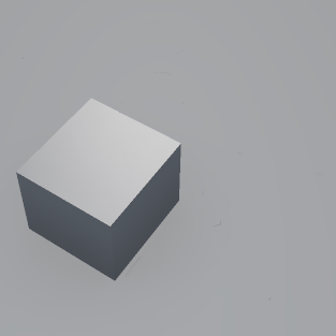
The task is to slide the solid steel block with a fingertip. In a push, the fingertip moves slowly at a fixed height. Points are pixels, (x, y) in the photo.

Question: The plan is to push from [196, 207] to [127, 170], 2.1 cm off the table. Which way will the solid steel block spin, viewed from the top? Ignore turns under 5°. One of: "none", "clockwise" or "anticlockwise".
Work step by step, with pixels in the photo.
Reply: In the photo, it goes mostly left.
The center of mass is at [102, 187].
The push's line passes above the center of mass.
Pushing left, above the center of mass, turns it counterclockwise.
Answer: anticlockwise
